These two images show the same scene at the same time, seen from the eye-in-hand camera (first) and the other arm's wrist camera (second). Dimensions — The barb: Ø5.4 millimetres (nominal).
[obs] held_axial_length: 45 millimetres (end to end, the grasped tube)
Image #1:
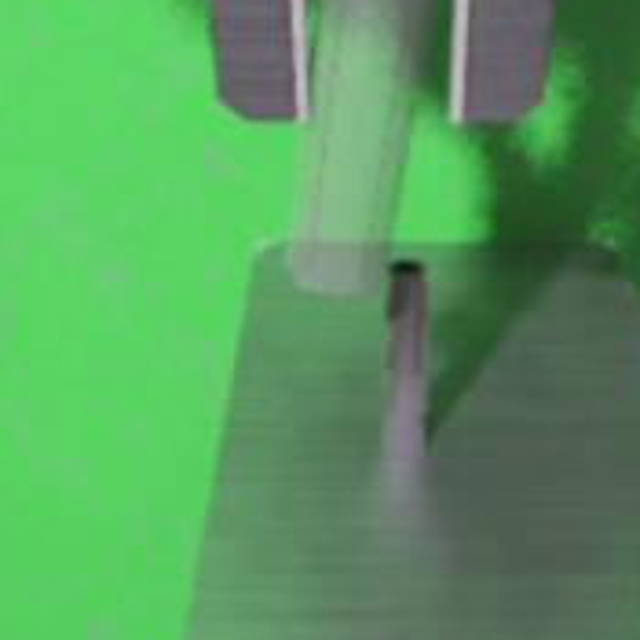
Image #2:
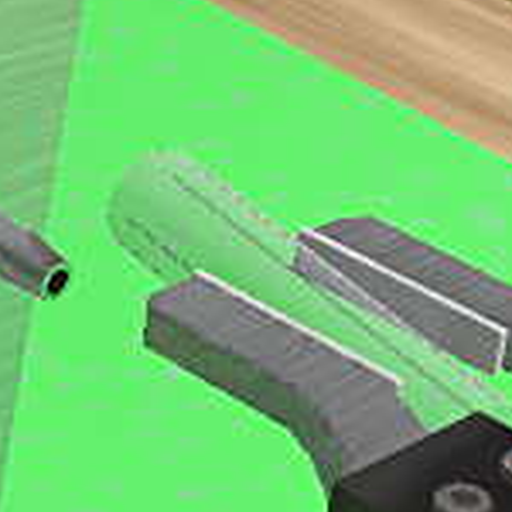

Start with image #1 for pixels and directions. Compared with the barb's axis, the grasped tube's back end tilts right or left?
Right
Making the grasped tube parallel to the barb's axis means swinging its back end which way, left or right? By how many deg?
10 degrees left
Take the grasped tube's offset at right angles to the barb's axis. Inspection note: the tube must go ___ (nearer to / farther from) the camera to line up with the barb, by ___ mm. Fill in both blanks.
Farther from, 8.3 mm
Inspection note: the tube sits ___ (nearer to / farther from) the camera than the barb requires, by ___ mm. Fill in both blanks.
Nearer to, 8.3 mm
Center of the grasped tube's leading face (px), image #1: [335, 274]
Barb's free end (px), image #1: [406, 267]
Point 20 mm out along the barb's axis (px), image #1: [410, 63]
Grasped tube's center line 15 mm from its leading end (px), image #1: [358, 120]
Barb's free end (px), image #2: [57, 282]
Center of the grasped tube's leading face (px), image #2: [150, 197]
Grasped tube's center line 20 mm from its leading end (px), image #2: [283, 304]
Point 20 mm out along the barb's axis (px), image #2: [212, 387]
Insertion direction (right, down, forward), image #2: [-0.69, -0.49, 0.54]
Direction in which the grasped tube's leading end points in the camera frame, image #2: [-0.55, -0.51, 0.66]
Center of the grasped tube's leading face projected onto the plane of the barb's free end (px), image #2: [128, 183]
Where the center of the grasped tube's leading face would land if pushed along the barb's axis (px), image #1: [336, 301]
